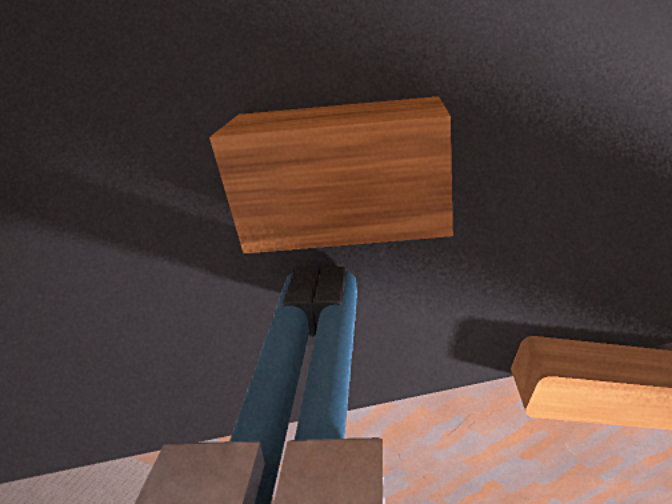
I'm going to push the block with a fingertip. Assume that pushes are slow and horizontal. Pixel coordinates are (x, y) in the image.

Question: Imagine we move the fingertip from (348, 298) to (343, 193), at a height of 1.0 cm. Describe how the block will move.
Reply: It slides along with almost no turn.
